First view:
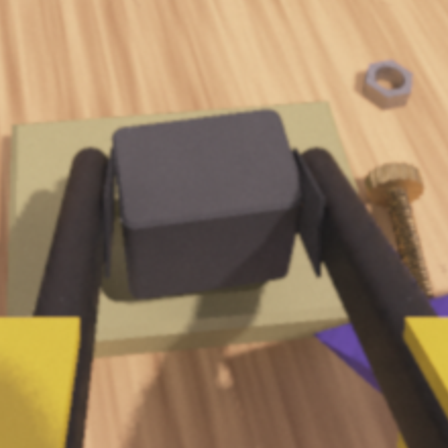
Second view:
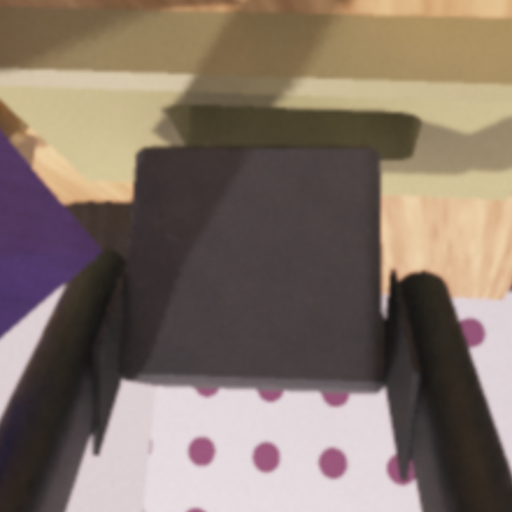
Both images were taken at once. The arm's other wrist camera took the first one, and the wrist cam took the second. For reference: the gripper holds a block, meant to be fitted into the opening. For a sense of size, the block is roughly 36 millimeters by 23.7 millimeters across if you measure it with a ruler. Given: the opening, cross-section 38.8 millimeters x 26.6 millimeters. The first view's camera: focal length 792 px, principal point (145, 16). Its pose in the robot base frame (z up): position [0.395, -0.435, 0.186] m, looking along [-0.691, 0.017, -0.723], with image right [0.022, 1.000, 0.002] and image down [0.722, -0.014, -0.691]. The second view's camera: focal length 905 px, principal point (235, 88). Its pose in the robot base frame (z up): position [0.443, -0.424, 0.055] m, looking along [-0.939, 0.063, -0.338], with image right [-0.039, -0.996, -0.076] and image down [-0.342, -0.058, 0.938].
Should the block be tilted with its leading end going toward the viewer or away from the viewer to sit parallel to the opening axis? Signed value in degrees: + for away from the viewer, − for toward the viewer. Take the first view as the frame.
-1
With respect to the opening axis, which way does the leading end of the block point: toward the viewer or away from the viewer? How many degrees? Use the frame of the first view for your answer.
1° away
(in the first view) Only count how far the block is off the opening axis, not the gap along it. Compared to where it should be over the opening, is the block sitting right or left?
right
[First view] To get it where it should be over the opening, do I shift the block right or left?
left
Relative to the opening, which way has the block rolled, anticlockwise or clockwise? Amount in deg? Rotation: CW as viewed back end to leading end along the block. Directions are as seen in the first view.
2° anticlockwise
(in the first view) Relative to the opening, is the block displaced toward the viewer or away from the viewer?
Toward the viewer
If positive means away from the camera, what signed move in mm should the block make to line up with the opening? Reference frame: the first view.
+2.6 mm
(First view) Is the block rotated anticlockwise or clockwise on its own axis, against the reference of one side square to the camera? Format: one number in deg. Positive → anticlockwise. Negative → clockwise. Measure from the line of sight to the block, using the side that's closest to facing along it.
12
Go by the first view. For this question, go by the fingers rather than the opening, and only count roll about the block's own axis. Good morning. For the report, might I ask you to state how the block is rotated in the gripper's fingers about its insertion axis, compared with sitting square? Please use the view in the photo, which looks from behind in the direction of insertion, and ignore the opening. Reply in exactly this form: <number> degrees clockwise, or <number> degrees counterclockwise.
7 degrees counterclockwise
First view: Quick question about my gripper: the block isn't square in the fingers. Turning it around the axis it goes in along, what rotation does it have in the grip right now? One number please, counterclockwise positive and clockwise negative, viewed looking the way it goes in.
7°
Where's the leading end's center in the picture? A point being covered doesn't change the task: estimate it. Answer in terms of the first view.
(202, 241)
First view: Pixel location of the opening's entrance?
(180, 242)
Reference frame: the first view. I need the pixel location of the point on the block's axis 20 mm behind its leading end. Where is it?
(203, 196)
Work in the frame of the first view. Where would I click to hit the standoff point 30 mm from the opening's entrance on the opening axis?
(185, 173)
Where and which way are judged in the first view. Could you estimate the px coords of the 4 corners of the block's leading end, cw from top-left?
(122, 209), (264, 190), (287, 276), (133, 298)
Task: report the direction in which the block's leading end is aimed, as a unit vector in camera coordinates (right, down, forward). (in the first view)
[0.03, 0.69, 0.73]
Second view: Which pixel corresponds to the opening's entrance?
(294, 134)
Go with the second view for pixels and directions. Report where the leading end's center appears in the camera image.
(263, 165)
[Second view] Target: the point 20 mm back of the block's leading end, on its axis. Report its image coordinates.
(259, 296)
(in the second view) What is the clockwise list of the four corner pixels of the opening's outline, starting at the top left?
(161, 103), (424, 112), (411, 162), (189, 152)
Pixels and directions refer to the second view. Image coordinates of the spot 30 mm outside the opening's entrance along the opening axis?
(284, 326)
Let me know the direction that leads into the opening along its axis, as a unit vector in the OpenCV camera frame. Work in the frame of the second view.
[0.08, -0.94, 0.34]
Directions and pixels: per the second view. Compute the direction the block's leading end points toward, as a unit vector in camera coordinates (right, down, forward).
[0.04, -0.94, 0.34]
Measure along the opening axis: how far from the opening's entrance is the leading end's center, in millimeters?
6.4 mm
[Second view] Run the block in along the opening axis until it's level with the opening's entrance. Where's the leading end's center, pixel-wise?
(265, 126)
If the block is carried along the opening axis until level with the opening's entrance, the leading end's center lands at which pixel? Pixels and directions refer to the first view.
(200, 255)
